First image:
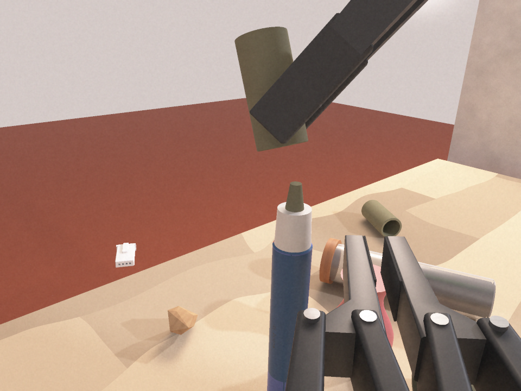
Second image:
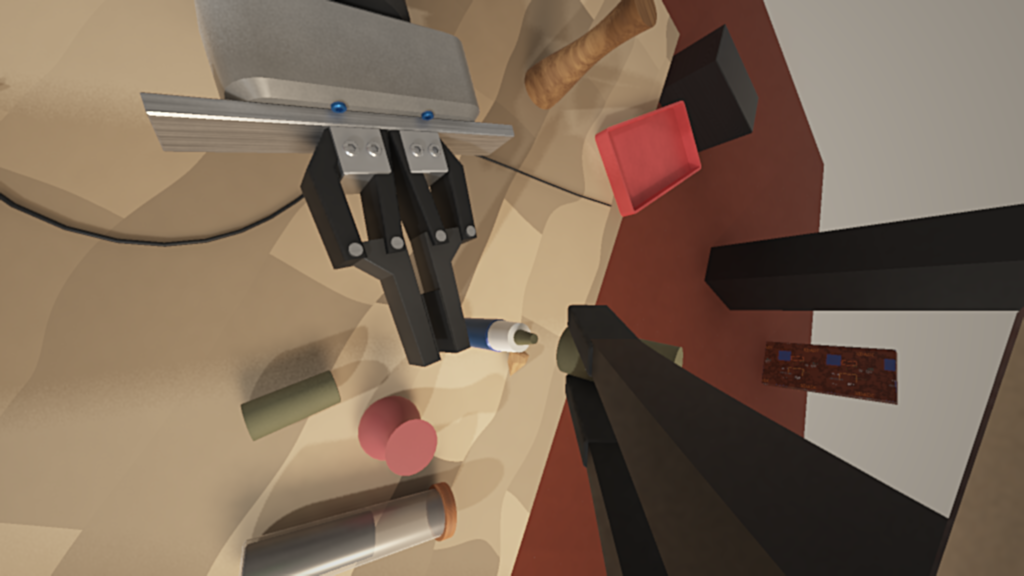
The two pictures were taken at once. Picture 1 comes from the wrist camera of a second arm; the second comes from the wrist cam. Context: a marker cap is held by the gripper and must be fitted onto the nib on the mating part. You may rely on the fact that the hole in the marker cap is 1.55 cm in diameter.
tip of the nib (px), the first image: (296, 183)
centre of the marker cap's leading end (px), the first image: (282, 146)
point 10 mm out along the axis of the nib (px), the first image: (297, 157)
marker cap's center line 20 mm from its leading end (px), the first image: (271, 92)
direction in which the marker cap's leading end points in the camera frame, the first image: [0.20, 0.97, 0.12]
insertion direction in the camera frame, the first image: [-0.02, 0.92, 0.38]
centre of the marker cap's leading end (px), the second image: (567, 348)
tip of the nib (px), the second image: (534, 338)
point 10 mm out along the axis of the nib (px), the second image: (550, 340)
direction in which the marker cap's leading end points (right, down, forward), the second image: [-0.80, -0.12, 0.58]
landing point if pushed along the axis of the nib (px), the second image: (546, 345)
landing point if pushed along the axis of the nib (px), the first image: (281, 178)
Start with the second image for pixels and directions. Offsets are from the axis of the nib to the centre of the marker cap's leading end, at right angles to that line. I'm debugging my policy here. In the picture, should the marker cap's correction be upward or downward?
Upward
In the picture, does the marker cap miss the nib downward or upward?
It misses downward in the picture.
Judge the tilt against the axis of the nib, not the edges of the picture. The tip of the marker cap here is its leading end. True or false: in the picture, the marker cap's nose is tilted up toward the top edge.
True
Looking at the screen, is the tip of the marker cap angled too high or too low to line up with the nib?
Too high
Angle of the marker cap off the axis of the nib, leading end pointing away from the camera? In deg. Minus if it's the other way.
-19
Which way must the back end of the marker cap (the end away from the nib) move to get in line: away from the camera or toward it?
Toward it
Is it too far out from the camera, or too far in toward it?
Too far out from the camera, 7 mm.
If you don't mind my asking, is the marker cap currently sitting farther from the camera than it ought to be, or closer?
farther
